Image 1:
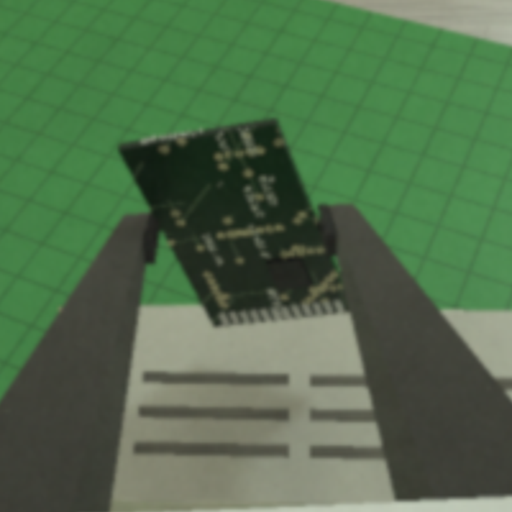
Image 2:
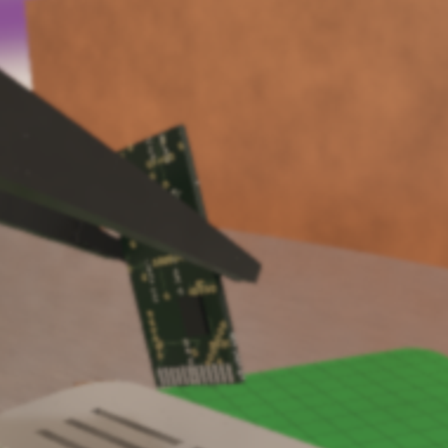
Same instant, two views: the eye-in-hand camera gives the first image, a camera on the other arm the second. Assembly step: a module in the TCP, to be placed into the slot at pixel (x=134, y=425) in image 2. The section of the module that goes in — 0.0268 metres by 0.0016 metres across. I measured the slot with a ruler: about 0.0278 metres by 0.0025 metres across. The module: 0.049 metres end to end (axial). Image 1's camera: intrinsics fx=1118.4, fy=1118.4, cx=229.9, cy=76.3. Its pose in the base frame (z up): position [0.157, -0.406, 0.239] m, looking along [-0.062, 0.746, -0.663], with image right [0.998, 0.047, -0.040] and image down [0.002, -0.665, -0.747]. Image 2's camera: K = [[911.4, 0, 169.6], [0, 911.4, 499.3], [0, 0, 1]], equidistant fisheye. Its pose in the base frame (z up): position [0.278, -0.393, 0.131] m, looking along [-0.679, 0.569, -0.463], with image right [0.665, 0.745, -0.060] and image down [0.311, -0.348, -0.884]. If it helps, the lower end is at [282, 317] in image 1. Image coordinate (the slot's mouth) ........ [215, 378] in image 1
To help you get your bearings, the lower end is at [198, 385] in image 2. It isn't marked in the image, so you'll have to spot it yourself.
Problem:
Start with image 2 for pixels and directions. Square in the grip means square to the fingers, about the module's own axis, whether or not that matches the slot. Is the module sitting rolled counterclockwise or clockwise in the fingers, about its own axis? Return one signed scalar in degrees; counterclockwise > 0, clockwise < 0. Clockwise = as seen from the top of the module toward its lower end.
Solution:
-8

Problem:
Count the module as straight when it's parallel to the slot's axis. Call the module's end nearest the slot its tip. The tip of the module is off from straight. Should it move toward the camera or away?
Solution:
away

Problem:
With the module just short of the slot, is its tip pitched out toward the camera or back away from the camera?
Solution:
Out toward the camera

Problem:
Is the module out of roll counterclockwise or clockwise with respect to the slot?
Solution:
Clockwise

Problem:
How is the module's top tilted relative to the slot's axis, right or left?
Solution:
Left

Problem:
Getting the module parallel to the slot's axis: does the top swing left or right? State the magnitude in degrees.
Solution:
10 degrees right

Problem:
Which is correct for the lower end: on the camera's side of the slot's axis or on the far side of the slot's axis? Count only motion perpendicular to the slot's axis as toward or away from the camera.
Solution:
Camera's side

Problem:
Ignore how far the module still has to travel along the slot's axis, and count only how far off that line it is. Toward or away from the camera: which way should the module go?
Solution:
Away from the camera
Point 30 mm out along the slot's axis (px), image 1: [207, 278]
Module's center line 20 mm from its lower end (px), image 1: [250, 249]
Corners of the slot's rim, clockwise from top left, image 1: [142, 371], [289, 374], [289, 385], [141, 382]
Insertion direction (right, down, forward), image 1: [0.04, 0.75, 0.66]
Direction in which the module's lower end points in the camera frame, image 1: [0.31, 0.73, 0.61]
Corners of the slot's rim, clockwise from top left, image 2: [89, 411], [98, 407], [184, 441], [174, 445]
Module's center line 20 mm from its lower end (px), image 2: [174, 285]
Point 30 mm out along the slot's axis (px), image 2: [122, 284]
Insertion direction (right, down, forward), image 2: [0.06, 0.88, 0.46]
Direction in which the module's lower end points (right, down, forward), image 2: [0.23, 0.94, 0.25]
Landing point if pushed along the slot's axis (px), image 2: [200, 431]
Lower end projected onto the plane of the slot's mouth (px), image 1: [283, 348]

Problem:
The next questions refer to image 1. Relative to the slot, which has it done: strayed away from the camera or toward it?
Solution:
away

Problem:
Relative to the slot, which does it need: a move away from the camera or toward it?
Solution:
toward
